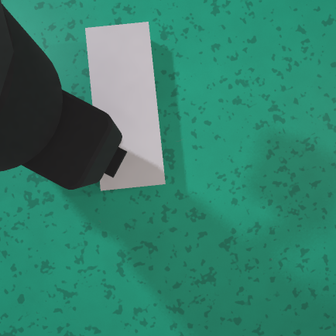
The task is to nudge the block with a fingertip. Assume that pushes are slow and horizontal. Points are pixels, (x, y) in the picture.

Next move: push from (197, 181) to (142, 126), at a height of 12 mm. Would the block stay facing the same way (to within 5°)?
No.
